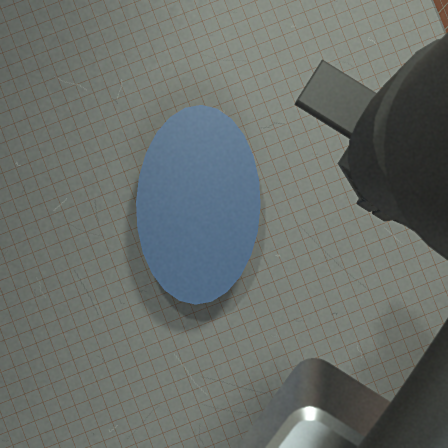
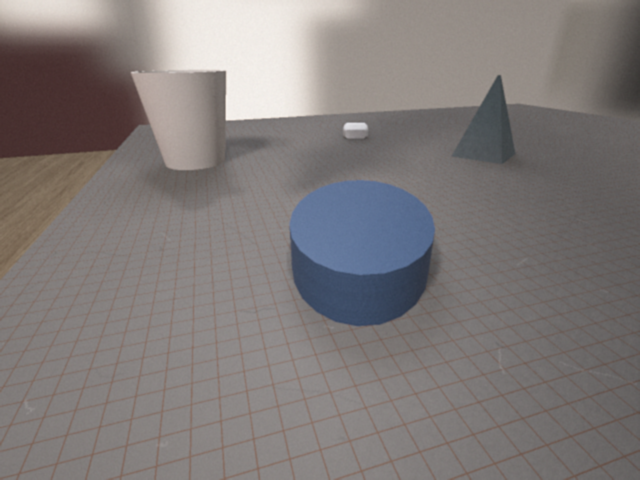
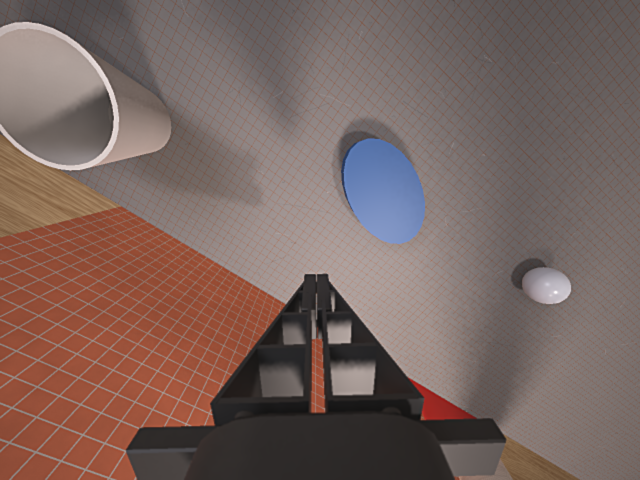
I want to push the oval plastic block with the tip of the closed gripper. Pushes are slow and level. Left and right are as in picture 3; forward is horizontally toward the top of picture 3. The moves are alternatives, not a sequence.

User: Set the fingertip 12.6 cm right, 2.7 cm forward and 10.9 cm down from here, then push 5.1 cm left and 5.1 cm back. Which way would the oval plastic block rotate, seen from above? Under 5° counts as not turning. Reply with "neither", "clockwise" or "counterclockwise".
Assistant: clockwise

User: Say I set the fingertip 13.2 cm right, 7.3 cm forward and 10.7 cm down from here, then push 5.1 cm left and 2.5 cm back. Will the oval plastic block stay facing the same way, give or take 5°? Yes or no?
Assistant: Yes

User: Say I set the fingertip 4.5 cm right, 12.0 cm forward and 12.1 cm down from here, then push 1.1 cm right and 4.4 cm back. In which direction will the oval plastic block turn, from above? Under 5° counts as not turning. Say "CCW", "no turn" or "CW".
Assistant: no turn
